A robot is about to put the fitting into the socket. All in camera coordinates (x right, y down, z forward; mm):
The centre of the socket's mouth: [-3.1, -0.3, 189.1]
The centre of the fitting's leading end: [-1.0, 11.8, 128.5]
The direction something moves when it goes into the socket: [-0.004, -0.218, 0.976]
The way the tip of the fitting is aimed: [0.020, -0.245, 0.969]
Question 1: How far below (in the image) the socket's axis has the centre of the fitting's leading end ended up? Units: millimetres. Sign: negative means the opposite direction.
-1
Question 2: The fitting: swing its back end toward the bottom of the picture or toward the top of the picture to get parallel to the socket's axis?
Up
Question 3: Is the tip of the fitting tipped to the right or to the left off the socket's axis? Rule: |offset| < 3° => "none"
none
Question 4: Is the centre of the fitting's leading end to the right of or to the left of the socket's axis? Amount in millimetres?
Right, 2 mm
